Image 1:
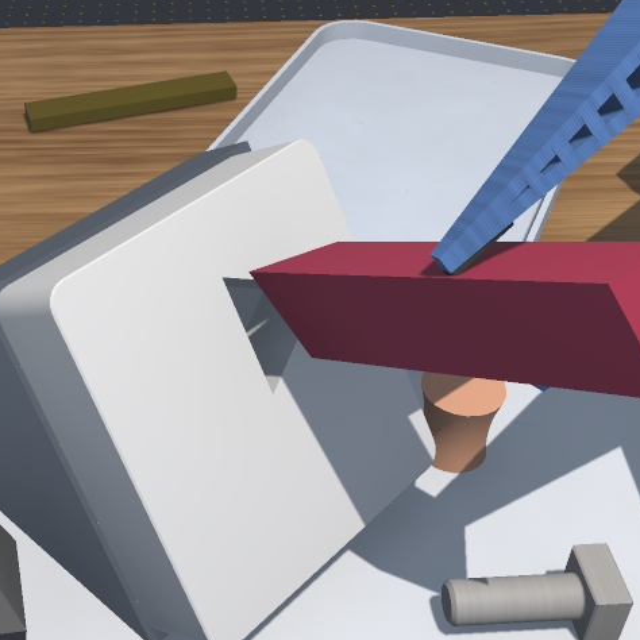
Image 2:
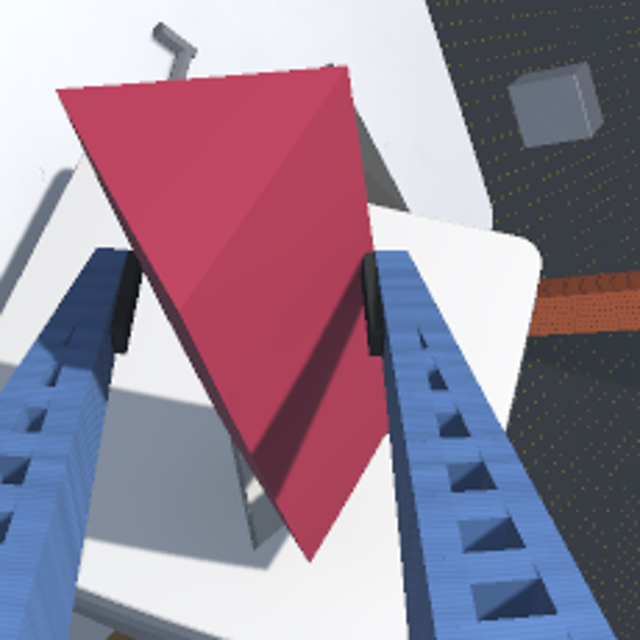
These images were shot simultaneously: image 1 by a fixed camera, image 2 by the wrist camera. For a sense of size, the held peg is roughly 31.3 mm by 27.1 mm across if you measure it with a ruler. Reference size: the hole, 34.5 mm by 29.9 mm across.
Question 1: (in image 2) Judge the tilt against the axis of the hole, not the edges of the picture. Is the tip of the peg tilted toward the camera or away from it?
toward
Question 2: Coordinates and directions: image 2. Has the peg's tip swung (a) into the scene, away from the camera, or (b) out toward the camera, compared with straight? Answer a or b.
b
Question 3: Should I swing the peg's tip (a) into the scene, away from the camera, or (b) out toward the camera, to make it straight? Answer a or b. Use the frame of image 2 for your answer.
a
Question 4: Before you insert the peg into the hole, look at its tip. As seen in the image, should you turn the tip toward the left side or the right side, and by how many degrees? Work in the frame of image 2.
The left side, 3.9 degrees
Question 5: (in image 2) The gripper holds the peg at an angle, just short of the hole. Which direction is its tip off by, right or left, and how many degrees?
Right, 3.9 degrees
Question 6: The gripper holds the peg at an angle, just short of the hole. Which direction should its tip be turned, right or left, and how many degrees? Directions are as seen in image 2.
Left, 3.9 degrees
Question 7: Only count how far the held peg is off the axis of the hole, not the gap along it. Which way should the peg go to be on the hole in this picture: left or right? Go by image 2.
left
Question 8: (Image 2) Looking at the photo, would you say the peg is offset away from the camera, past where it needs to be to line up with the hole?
No
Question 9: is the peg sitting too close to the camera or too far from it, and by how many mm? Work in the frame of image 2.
too close to the camera, 6.1 mm
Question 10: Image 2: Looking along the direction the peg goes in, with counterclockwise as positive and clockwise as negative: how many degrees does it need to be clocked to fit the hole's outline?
-18.0°
